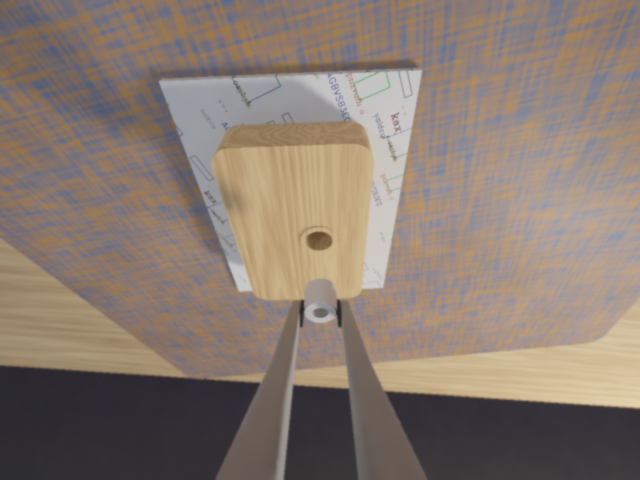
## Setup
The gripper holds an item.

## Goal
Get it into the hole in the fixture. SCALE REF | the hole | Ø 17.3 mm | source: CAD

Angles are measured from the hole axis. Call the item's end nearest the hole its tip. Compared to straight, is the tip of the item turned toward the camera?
No
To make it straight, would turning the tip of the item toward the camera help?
Yes
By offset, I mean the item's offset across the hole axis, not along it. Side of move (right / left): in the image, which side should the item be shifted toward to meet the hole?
Left
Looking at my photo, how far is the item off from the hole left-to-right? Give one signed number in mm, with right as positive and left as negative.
+1.2 mm
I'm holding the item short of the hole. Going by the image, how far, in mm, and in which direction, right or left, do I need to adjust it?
1.2 mm, left
